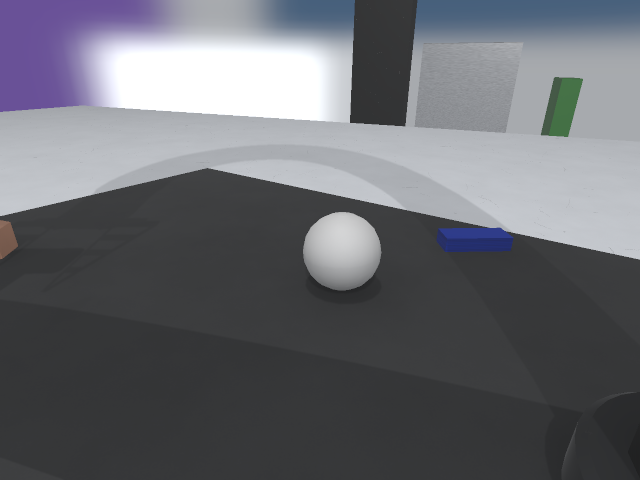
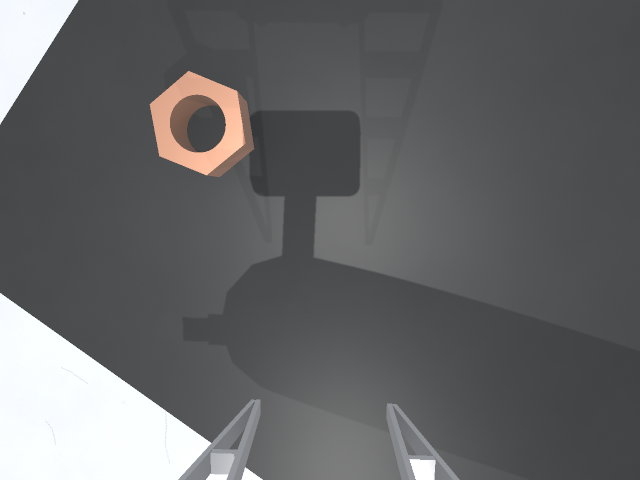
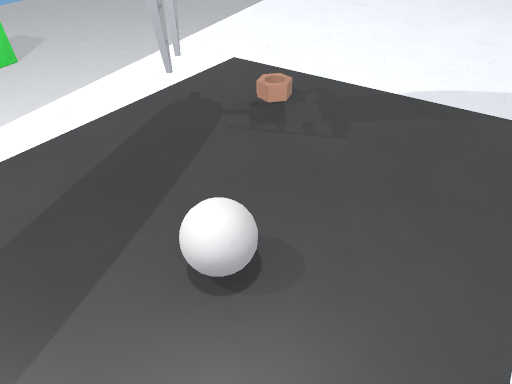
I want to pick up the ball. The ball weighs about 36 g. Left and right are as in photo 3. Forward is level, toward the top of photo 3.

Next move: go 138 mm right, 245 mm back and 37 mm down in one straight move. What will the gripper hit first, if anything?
Nothing
